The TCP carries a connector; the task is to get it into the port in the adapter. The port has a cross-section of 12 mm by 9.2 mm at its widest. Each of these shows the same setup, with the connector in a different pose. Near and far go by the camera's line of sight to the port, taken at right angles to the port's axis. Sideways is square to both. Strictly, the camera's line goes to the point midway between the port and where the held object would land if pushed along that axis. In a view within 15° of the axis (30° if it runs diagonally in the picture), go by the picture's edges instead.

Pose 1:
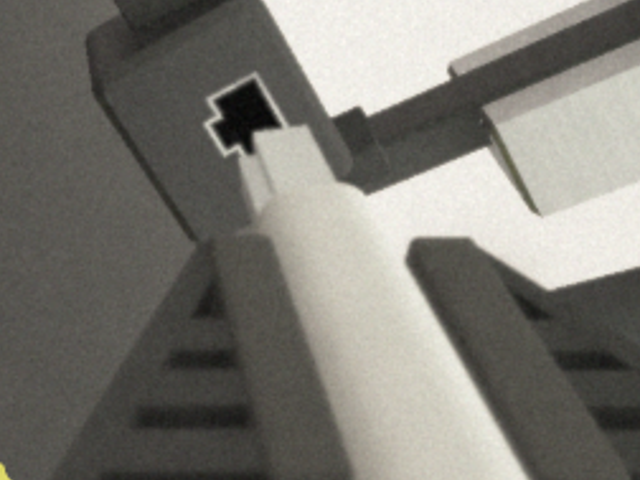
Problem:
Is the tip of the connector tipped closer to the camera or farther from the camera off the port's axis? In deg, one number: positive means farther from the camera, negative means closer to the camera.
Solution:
0

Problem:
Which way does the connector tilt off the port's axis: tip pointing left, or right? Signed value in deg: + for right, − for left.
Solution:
+3

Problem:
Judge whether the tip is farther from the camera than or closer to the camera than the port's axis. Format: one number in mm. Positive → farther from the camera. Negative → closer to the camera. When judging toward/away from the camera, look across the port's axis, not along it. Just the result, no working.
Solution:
-1.4

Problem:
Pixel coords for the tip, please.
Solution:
[282, 167]

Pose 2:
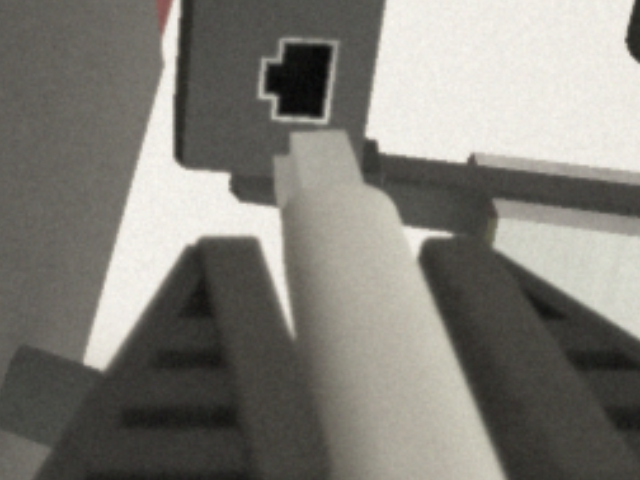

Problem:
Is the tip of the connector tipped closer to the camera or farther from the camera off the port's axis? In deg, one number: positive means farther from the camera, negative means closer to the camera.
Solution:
-1

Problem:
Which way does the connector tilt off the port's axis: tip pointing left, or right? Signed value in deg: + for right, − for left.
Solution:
+1

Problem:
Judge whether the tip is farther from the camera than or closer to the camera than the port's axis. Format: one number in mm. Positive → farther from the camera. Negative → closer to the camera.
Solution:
+4.4

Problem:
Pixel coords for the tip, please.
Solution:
[318, 170]

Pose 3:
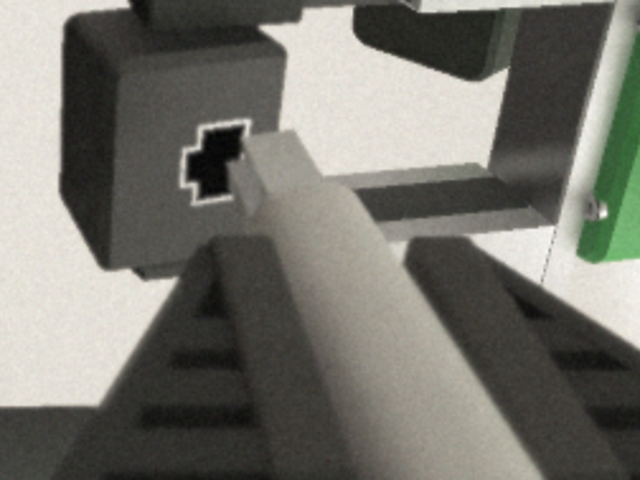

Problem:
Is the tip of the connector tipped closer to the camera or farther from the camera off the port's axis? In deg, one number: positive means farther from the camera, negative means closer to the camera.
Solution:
+12

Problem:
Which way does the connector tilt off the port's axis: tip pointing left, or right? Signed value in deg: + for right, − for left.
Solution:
+11

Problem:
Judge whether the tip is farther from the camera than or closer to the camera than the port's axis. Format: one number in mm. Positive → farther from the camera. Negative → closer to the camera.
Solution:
-4.4

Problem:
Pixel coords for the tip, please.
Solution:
[271, 171]

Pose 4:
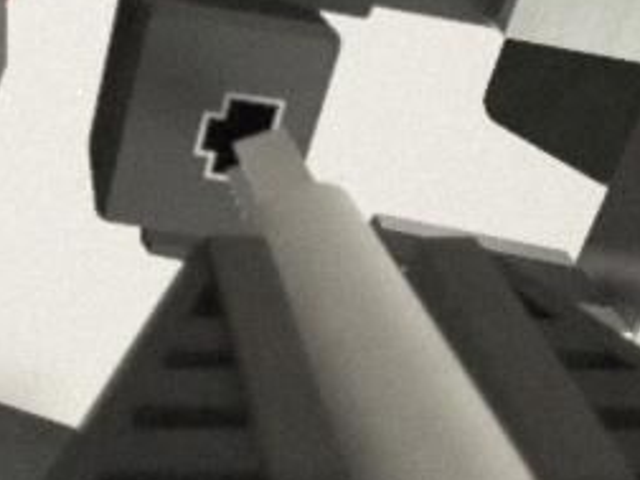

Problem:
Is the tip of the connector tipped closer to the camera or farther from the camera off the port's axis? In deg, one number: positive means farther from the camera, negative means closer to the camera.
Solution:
0

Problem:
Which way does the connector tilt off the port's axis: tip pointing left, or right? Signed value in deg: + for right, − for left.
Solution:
0

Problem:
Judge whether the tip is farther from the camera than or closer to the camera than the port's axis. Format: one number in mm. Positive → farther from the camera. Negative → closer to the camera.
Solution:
+1.2

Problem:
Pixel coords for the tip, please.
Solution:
[271, 171]

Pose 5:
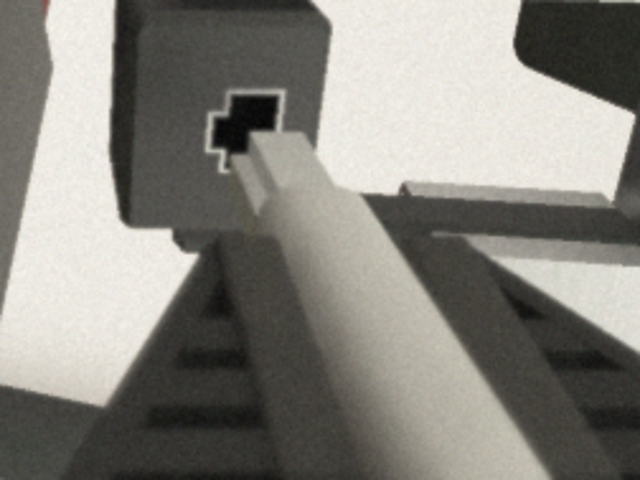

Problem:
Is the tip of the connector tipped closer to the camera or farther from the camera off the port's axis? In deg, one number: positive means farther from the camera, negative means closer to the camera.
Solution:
0

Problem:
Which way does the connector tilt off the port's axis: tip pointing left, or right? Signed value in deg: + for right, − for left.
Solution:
0

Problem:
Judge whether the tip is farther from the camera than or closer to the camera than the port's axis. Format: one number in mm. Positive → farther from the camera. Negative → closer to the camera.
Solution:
0.0

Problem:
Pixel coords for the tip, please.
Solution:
[271, 171]

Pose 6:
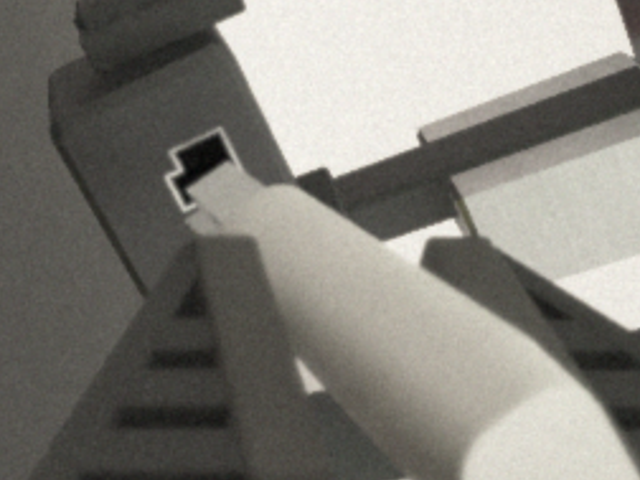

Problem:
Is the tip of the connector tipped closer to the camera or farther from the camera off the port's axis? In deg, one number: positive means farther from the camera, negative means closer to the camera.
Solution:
+9

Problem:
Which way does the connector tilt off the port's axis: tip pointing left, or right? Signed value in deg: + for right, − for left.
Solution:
-13

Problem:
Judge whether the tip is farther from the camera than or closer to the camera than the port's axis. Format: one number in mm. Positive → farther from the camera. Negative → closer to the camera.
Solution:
0.0

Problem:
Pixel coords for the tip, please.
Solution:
[229, 210]

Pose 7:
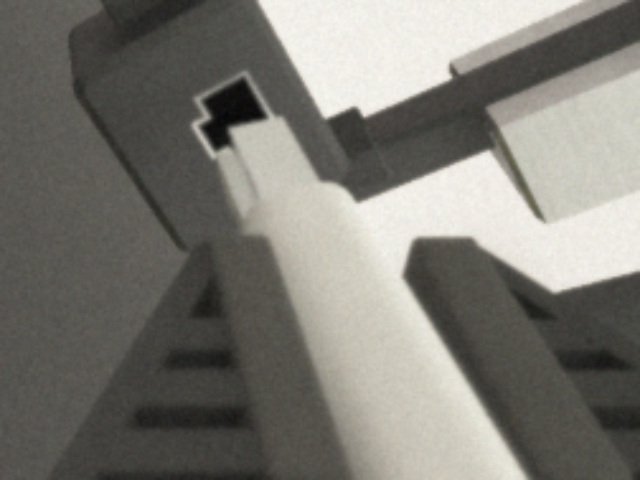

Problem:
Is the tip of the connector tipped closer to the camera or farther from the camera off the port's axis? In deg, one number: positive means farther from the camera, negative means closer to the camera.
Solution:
-6

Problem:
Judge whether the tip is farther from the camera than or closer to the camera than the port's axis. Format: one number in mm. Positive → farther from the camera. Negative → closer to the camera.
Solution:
-0.1

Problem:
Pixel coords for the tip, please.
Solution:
[260, 159]

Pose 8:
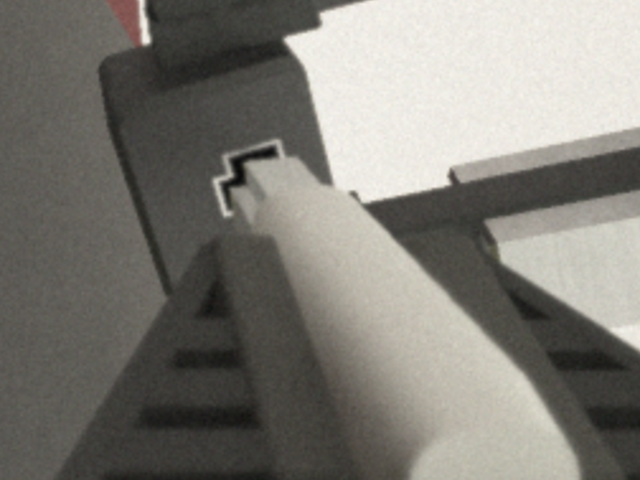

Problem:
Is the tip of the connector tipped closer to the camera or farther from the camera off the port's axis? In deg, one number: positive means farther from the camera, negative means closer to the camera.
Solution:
+11

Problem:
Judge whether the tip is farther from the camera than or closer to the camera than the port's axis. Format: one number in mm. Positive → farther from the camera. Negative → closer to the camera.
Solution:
-2.7

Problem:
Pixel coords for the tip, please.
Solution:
[273, 201]
